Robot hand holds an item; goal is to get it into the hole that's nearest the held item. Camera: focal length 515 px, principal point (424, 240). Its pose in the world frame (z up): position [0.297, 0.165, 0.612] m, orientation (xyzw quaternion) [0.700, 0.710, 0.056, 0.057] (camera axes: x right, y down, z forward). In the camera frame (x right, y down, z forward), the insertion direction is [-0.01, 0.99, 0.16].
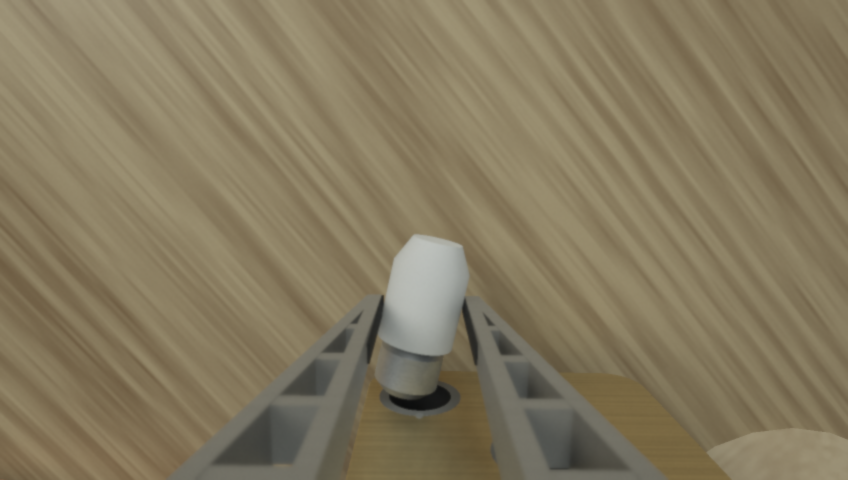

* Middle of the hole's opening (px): (419, 395)
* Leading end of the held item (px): (403, 389)
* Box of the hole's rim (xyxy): [388, 382, 450, 410]
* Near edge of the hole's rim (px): (420, 411)
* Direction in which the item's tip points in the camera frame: [-0.22, 0.97, 0.12]
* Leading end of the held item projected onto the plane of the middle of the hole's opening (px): (403, 400)
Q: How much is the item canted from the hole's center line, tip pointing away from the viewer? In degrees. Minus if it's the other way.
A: -2
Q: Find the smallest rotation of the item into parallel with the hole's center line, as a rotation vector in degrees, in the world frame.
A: [0, 2, 12]
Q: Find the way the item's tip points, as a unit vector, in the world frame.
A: [0.98, -0.21, 0.04]
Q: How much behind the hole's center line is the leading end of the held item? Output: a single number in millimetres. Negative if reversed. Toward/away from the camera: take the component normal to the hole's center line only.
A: -3.1
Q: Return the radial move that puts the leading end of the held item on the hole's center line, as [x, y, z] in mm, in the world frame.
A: [0.0, 4.5, -3.1]
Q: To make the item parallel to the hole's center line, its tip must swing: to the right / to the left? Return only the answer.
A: Right
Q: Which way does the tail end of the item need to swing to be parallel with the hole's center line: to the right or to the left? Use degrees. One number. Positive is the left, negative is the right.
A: +12
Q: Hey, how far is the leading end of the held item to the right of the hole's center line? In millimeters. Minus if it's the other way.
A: -4.5
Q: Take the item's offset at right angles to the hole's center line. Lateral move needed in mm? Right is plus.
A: 4.5 mm
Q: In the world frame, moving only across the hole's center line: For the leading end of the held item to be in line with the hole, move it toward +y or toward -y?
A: +y
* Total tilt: 12 deg
